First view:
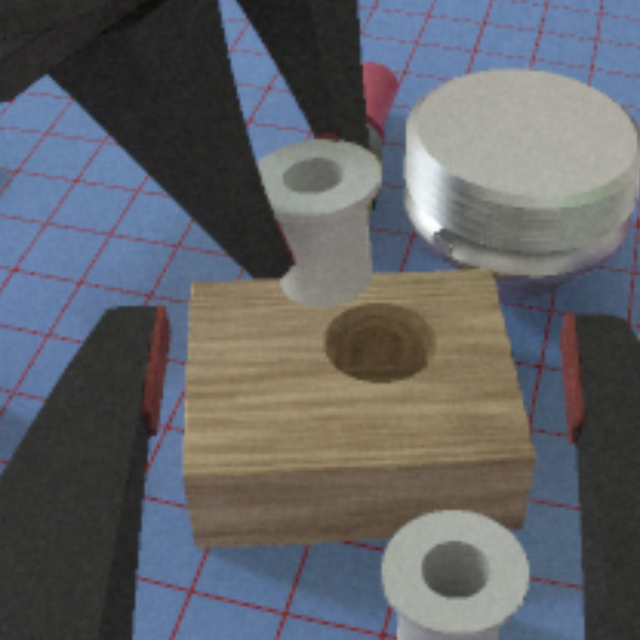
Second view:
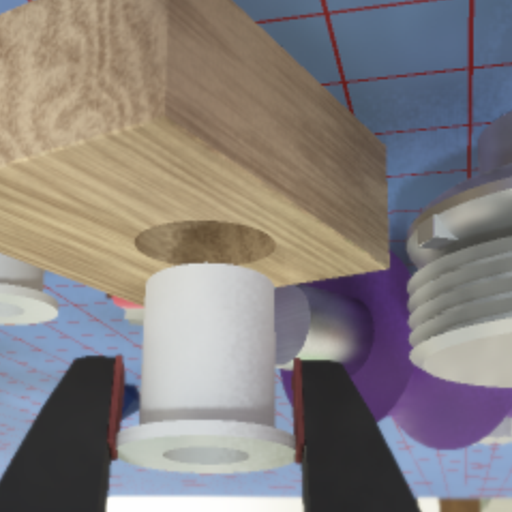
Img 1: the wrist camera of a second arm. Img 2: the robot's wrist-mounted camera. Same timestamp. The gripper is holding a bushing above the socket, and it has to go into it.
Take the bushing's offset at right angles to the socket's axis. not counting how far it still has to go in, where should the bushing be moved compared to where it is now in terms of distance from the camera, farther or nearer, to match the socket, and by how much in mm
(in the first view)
nearer, 7.6 mm

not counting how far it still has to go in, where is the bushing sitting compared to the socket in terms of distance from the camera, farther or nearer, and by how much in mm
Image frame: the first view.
farther, 7.6 mm

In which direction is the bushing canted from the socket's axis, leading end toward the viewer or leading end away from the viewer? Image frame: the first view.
Toward

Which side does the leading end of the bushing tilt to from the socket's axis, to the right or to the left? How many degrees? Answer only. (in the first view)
Right, 5 degrees

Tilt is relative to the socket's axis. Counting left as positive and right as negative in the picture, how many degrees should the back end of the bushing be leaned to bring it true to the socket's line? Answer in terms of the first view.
-5°

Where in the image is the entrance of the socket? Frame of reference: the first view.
[380, 341]

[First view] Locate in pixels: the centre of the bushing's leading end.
[326, 276]

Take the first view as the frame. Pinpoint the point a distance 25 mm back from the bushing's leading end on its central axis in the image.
[313, 177]

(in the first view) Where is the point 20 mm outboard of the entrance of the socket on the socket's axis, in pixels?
[381, 270]

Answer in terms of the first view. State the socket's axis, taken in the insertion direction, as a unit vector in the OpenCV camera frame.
[-0.02, 0.74, 0.67]

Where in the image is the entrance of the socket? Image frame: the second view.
[205, 245]

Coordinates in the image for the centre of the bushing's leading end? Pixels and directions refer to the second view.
[210, 289]

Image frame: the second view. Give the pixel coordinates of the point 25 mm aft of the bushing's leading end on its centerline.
[206, 452]

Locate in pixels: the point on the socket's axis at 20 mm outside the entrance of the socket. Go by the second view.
[202, 362]

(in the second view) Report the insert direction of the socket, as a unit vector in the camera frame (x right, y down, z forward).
[0.02, -0.97, 0.24]

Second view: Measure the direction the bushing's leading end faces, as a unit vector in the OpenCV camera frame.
[0.01, -0.94, 0.34]

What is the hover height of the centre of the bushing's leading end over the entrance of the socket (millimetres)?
11.5 mm

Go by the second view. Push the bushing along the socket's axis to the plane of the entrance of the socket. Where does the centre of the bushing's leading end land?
[211, 216]

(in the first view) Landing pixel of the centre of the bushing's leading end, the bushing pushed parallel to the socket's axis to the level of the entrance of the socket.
[327, 316]
